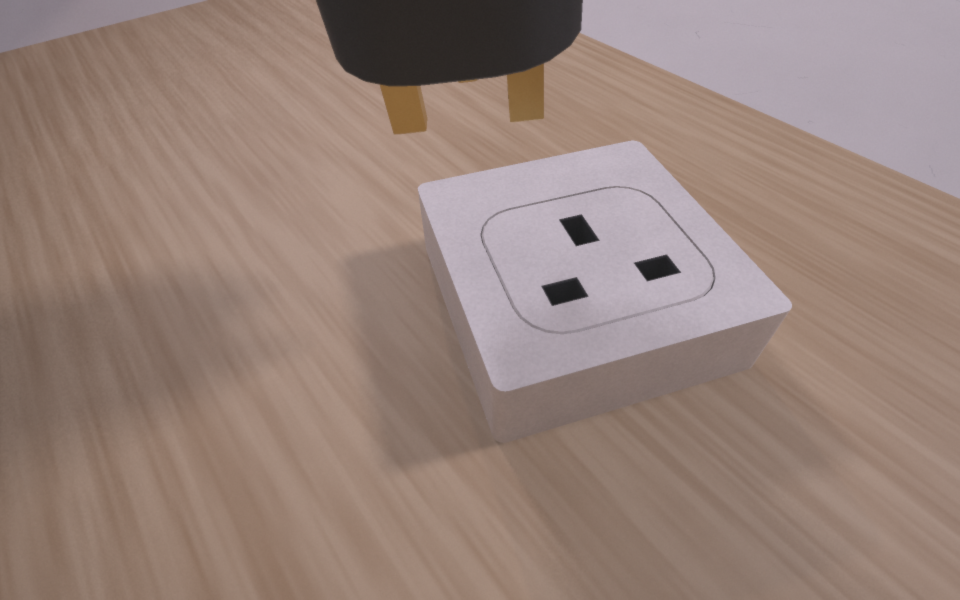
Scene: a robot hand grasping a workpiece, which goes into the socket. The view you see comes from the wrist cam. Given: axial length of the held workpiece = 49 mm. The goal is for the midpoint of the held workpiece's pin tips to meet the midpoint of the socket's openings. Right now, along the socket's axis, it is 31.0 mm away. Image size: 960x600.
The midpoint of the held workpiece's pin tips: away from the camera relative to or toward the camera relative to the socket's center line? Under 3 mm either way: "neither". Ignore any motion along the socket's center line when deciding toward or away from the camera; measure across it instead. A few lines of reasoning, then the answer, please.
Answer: Bottom at [468, 93], socket at [592, 250]
Gap along the axis ≈ 31.0 mm
Pushed straight in, it lands at [473, 214]
Its miss has a component of 29.1 px away from the camera
Scale that way ≈ 2.81 px/mm
Offset = 29.1 / 2.81 = 10.4 mm
Answer: away
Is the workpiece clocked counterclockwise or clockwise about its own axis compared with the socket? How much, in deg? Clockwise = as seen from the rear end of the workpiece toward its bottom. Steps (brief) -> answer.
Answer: Across its bottom, its midline runs from [398, 101] to [538, 85]
Matched to the socket, that would run from [400, 112] to [534, 74]
So it's rolled about 17° clockwise
Answer: clockwise, 17°
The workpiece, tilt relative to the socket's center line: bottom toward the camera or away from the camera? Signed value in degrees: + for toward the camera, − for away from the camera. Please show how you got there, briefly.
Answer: Bottom at [468, 93]
10 mm back along its center line: [461, 44]
If it were straight, that would be at [465, 41]
The difference has a component of 2.4 px toward the camera
At about 2.42 px/mm, that's 2.4 / 2.42 = 1.0 mm
Its rear end leans asin(1.0 / 10) = 6° that way, so its bottom points away from the camera
Answer: -6
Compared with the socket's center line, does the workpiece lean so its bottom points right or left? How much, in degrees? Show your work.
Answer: Bottom at [468, 93]
10 mm back along its center line: [461, 44]
If it were straight, that would be at [465, 41]
The difference has a component of 3.9 px left
At about 5.35 px/mm, that's 3.9 / 5.35 = 0.7 mm
Its rear end leans asin(0.7 / 10) = 4° that way, so its bottom points right
Answer: right, 4°
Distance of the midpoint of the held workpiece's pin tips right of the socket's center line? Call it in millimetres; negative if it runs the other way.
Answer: -28.7
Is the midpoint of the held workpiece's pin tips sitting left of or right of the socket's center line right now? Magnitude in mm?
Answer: left, 28.7 mm
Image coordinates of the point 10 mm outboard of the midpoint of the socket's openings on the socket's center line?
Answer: [599, 216]
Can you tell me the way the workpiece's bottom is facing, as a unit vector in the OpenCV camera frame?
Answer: [0.11, 0.57, 0.81]
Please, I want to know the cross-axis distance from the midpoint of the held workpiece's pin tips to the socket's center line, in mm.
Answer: 30.5 mm
